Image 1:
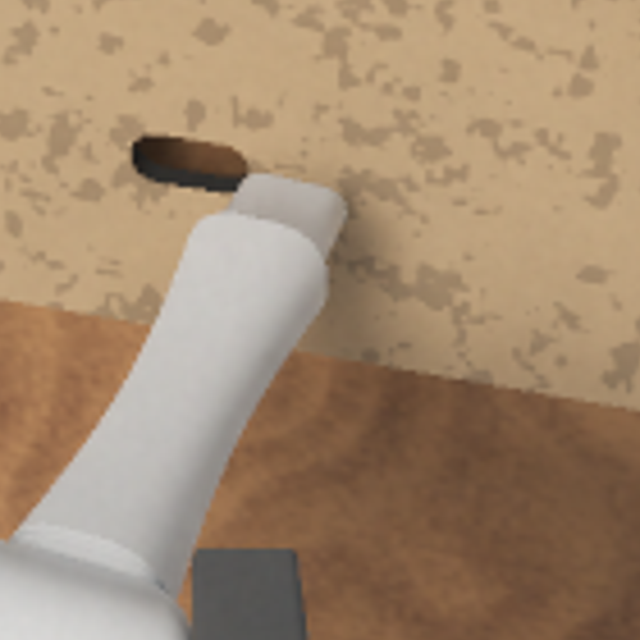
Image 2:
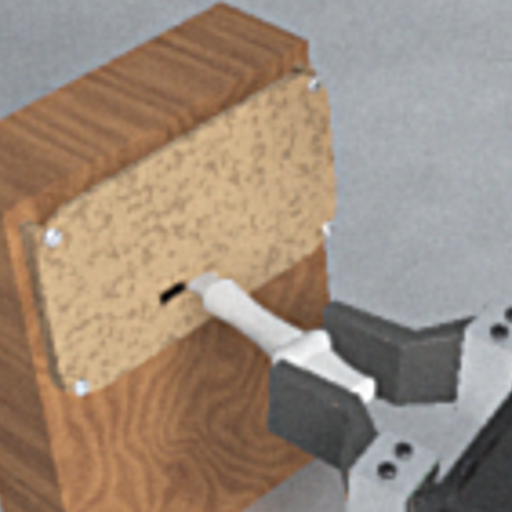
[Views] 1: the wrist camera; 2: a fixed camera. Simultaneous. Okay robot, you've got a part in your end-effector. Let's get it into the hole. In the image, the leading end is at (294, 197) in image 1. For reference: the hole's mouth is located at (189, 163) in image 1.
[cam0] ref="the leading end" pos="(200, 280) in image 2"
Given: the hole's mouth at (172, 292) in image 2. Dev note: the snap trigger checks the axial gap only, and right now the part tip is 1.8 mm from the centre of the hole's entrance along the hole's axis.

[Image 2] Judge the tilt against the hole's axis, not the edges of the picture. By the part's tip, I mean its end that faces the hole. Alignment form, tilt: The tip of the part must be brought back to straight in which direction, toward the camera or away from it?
The tip must be brought back 3.7° toward the camera.
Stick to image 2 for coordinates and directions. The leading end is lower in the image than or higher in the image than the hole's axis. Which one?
higher
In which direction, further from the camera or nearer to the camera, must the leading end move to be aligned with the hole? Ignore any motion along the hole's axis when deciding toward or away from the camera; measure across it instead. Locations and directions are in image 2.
nearer
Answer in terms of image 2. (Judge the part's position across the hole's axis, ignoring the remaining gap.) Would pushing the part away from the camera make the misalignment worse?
Yes
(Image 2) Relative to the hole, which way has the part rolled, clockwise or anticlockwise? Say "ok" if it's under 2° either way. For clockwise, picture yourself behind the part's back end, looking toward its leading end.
ok
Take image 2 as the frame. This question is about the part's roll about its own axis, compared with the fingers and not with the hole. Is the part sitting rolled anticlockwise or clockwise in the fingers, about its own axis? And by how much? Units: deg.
clockwise, 0.9°
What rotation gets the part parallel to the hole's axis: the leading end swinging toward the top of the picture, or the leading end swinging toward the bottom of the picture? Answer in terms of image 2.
down
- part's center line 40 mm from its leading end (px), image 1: (97, 568)
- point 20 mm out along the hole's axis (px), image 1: (121, 325)
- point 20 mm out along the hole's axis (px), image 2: (219, 320)
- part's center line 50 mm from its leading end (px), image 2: (308, 362)
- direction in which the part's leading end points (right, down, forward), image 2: [-0.63, -0.46, 0.63]
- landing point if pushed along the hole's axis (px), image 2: (196, 278)
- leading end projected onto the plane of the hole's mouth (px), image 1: (299, 184)
